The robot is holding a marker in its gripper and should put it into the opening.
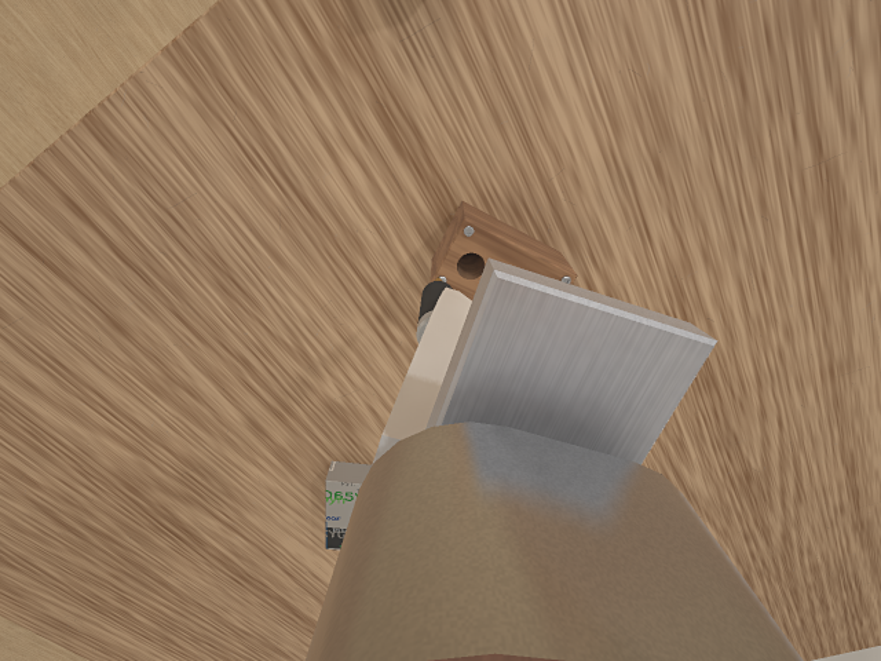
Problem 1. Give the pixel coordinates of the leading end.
[438, 278]

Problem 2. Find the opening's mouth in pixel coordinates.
[471, 266]

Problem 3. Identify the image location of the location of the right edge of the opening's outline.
[485, 265]

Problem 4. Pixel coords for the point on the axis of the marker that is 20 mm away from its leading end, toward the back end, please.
[438, 288]

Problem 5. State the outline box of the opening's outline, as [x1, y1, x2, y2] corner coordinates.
[456, 252, 485, 279]

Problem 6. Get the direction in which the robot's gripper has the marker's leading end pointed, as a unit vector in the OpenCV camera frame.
[0.00, -0.38, 0.93]

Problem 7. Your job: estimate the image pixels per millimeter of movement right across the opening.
1.7

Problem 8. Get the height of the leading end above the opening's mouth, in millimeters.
15.3

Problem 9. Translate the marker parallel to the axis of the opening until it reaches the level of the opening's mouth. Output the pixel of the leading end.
[438, 268]

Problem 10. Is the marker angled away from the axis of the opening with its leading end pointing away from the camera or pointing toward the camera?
Away

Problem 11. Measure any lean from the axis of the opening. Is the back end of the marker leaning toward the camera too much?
Yes
